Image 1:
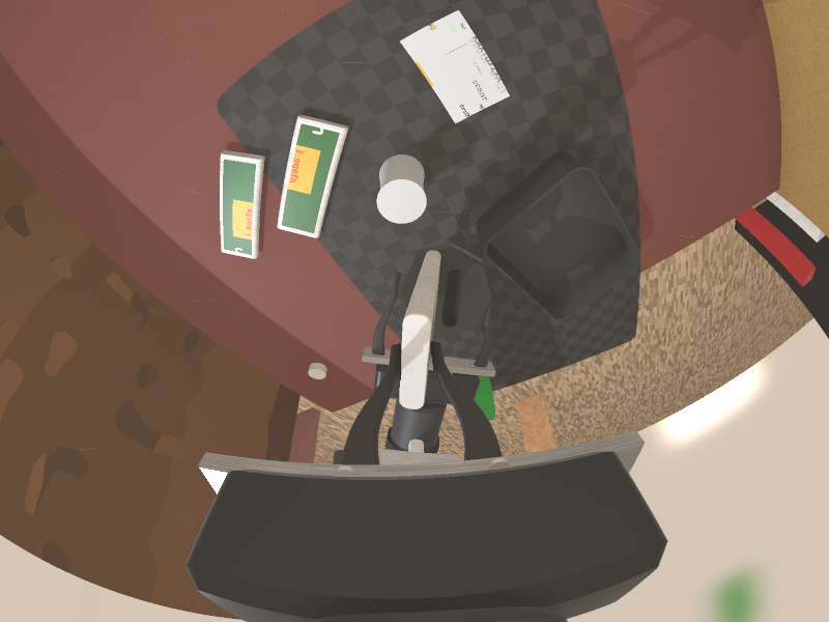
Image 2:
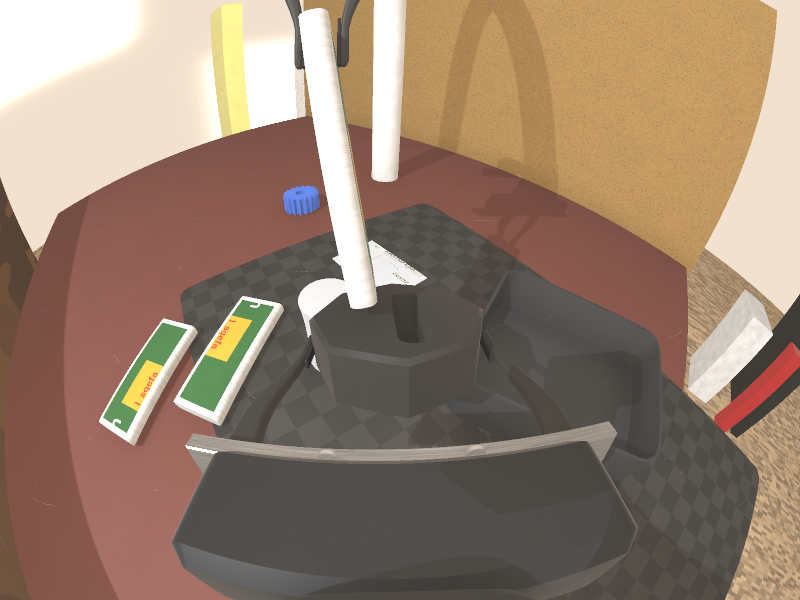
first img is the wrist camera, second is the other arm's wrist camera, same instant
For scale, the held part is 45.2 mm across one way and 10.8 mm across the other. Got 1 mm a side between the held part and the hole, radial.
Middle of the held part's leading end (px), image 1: (431,280)
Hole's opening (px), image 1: (452,299)
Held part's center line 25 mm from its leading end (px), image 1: (429,292)
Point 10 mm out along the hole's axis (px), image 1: (454,304)
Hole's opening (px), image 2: (408,313)
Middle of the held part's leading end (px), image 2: (363,287)
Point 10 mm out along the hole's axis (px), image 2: (408,290)
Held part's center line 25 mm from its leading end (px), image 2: (352,233)
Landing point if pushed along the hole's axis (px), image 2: (364,301)
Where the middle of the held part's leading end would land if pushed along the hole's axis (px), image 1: (430,278)
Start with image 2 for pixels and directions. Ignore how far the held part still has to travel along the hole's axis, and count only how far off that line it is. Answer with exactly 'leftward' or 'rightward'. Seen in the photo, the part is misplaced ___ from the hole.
leftward
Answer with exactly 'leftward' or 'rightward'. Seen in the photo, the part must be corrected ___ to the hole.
rightward
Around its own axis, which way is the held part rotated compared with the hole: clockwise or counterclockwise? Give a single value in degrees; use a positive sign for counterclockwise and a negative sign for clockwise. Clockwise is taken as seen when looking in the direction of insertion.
1
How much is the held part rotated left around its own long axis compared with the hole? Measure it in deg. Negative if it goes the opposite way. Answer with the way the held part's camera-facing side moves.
-1
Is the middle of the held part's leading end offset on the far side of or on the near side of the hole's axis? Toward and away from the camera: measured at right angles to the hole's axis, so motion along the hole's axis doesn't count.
Far side
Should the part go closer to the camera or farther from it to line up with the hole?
Closer
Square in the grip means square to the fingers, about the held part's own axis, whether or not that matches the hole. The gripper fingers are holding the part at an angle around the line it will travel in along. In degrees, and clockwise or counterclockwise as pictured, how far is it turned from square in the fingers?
6 degrees, clockwise
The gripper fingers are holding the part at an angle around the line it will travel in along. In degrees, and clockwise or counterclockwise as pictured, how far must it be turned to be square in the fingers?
6 degrees, counterclockwise
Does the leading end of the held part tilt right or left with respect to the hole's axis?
Right
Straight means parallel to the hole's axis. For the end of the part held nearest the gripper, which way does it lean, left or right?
left
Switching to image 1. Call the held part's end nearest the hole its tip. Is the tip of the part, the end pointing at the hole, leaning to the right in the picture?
Yes
